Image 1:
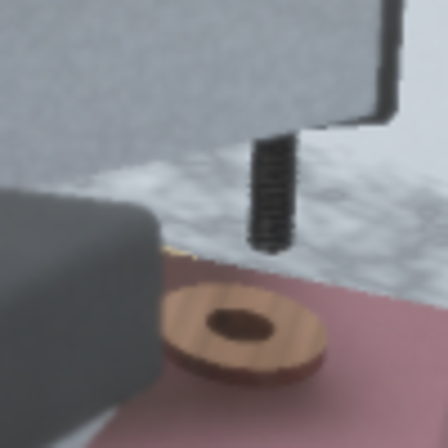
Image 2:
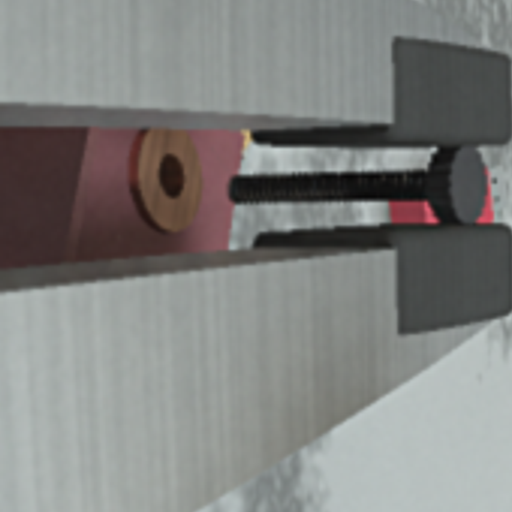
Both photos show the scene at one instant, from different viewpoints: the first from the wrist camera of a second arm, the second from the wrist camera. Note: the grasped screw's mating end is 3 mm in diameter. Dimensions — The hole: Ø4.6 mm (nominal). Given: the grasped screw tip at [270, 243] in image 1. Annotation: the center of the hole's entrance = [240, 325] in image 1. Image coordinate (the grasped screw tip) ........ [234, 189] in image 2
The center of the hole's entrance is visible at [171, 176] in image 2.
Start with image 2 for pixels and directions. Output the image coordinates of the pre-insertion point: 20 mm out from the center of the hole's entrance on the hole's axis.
[350, 155]
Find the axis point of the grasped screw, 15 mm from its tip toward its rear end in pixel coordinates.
[365, 186]
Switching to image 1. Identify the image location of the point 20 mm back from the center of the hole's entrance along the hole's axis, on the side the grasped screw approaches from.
[278, 38]
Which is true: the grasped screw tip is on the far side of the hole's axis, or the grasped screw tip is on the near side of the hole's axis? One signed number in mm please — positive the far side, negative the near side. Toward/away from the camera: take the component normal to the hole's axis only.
-1.7
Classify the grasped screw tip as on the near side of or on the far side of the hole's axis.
near side
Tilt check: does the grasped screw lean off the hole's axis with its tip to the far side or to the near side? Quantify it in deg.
far side, 5°
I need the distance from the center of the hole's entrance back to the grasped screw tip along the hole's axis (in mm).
6.9 mm
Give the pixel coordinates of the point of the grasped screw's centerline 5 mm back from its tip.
[273, 174]
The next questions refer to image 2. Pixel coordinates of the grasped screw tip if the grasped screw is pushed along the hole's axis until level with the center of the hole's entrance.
[176, 195]
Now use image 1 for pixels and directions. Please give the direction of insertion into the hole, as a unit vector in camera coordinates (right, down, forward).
[-0.07, 0.94, 0.33]
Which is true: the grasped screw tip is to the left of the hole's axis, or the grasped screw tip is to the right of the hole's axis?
right
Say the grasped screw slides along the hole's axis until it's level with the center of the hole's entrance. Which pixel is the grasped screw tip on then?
[257, 340]
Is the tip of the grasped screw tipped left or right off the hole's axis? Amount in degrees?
right, 4°
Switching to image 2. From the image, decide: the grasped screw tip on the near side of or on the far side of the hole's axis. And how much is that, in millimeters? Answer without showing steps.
far side, 0.5 mm
